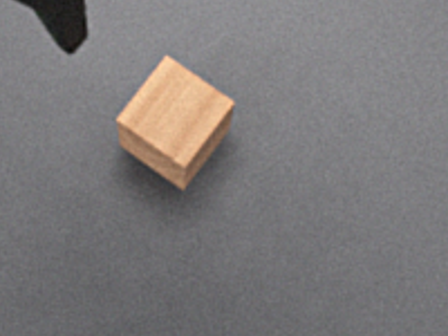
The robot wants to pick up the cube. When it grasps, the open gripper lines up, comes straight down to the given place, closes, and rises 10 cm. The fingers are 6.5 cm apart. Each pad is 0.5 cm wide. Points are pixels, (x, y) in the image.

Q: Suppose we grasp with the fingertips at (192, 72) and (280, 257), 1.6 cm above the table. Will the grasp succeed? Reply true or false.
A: false
